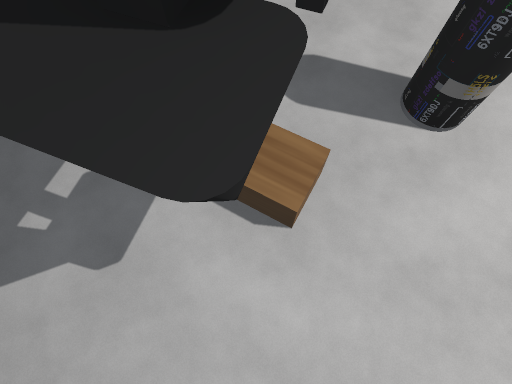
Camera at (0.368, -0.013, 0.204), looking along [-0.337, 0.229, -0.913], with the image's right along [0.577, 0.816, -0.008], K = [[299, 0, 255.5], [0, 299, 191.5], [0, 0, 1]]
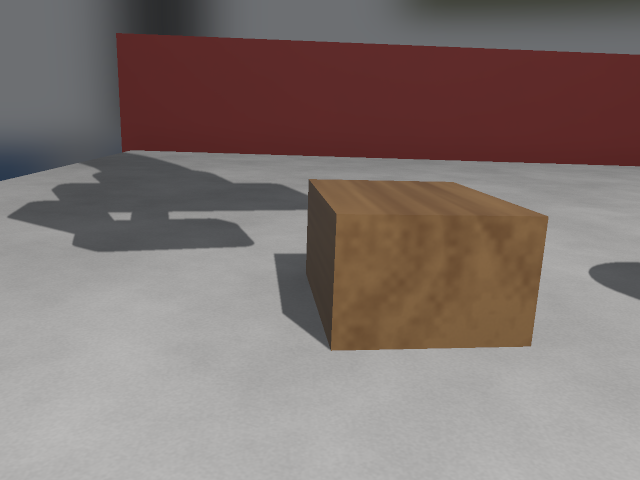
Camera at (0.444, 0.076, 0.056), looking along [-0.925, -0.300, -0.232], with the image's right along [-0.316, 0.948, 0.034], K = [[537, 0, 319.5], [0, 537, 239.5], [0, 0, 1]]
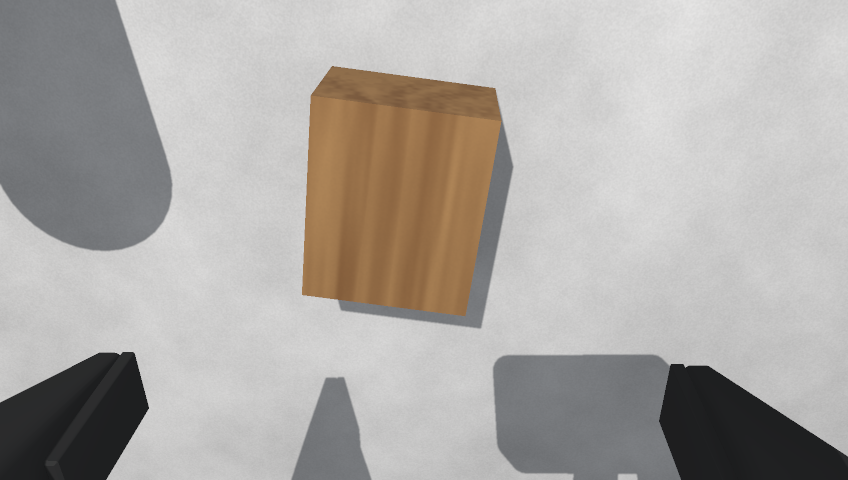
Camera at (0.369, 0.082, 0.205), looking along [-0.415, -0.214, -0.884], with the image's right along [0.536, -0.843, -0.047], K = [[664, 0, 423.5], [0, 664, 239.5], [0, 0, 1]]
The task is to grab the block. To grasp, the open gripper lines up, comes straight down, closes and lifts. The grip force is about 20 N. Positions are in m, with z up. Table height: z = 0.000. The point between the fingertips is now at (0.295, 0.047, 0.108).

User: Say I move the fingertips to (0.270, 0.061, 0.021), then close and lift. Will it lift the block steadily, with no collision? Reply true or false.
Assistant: true

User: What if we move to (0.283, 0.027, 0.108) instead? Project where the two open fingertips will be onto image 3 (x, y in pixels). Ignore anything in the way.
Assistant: (211, 463) and (696, 477)

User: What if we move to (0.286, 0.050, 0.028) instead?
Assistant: (232, 222) and (558, 227)

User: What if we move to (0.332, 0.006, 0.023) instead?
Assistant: (439, 169) and (777, 172)

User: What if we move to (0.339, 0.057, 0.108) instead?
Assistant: (183, 171) and (811, 177)

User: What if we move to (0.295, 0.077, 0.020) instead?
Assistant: (173, 141) and (501, 143)

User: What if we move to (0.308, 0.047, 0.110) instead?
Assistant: (163, 342) and (714, 354)
